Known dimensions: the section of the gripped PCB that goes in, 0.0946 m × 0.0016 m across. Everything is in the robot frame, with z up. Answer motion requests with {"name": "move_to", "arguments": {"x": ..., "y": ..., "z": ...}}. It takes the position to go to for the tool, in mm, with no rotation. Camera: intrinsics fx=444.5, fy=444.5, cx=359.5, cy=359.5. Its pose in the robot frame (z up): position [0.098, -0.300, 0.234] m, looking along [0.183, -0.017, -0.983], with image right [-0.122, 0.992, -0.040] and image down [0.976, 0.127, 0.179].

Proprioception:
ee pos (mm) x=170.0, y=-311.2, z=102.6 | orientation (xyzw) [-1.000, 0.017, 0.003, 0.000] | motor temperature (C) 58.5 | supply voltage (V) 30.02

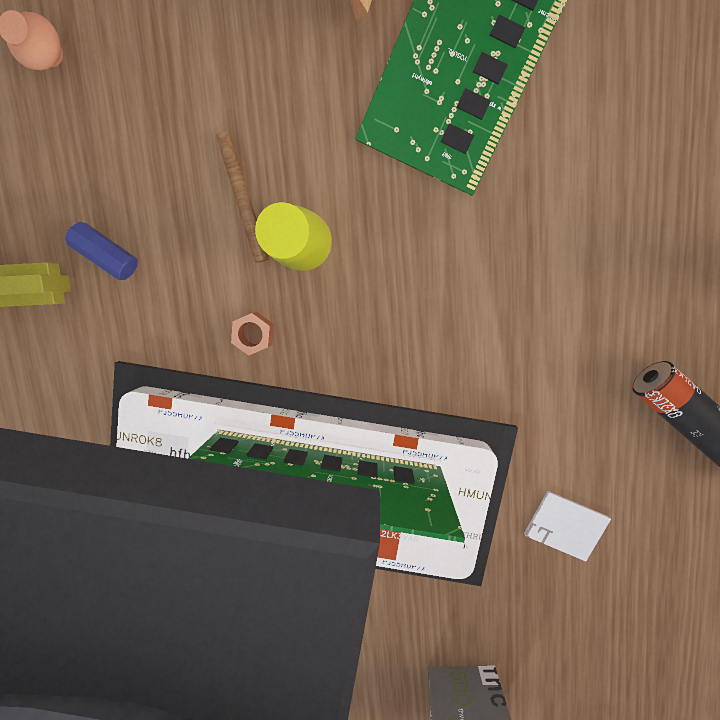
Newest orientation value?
[-1.000, 0.017, 0.003, 0.000]
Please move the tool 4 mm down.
{"name": "move_to", "arguments": {"x": 170.0, "y": -311.2, "z": 98.6}}
